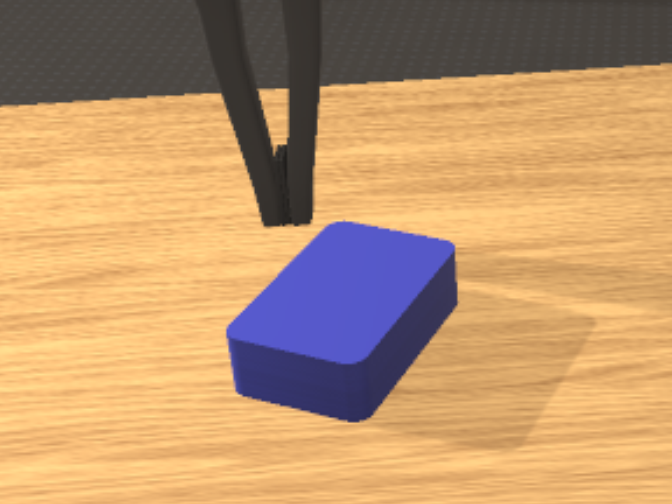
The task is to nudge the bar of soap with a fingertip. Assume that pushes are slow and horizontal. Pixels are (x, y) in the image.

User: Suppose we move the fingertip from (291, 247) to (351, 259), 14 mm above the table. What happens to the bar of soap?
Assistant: It slides, and turns clockwise by about 20° (seen from above).
